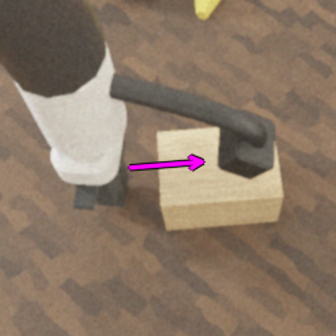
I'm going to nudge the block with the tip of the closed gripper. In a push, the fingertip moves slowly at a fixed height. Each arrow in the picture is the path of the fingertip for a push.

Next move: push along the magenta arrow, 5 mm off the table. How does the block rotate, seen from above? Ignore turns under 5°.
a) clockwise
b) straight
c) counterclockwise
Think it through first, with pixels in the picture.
The push goes from (130, 167) to (201, 161).
In the picture, it goes mostly right.
The center of mass is at (218, 177). Projected to the push's height, it's at (218, 188).
The push's line passes above the center of mass.
Pushing right, above the center of mass, turns it clockwise.
Answer: a
